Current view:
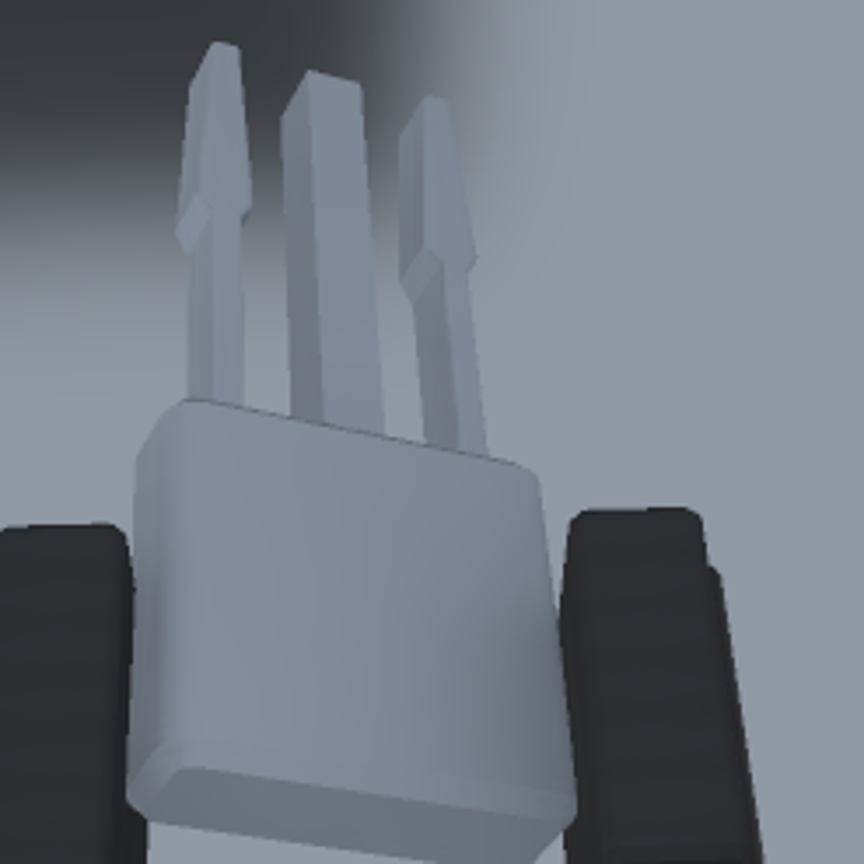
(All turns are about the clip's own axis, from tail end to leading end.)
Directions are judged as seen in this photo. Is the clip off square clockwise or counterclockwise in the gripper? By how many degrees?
23.1° clockwise
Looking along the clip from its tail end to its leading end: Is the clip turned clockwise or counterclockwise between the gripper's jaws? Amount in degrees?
23.1° clockwise
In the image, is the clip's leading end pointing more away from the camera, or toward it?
away
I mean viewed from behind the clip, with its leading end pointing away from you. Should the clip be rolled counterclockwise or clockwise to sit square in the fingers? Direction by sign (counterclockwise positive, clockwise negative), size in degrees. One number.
23.1
